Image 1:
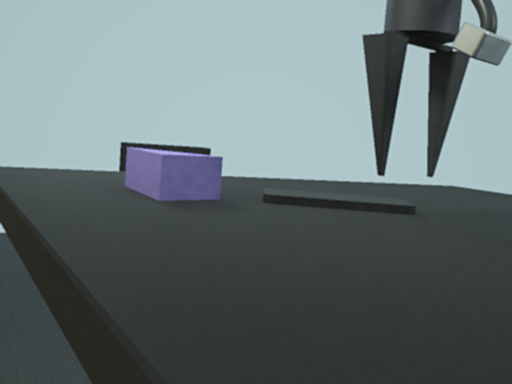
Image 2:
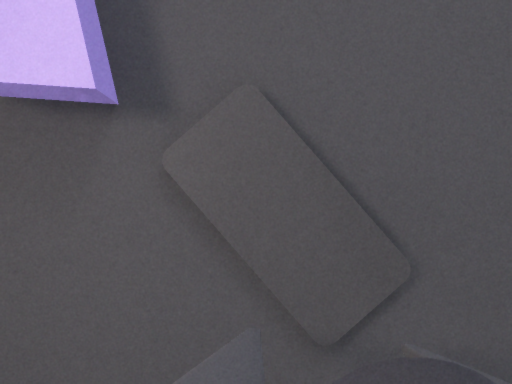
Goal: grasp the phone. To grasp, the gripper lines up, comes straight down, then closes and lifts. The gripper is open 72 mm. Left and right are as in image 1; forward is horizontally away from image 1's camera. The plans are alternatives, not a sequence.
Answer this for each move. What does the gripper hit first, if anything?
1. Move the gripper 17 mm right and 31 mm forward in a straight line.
Nothing
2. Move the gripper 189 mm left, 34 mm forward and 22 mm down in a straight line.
The triangular block
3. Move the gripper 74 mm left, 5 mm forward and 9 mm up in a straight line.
Nothing
